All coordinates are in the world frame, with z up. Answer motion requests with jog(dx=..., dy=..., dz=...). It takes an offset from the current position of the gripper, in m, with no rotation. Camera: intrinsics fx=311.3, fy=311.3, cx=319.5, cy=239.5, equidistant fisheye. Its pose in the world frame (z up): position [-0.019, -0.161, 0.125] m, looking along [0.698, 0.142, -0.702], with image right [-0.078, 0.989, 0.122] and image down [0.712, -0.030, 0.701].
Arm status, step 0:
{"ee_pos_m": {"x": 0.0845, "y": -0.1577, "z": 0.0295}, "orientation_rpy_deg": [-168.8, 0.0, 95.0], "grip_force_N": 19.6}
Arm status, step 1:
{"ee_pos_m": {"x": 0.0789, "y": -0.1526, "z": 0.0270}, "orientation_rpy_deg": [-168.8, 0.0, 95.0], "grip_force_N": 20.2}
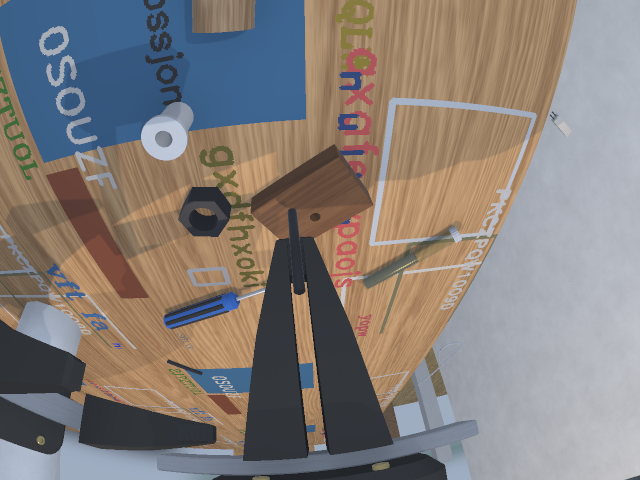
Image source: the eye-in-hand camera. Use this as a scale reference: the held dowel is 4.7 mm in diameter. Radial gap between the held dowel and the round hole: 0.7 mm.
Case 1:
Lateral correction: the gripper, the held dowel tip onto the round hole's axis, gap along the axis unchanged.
jog(dx=0.0123, dy=0.0136, dz=0.0000)
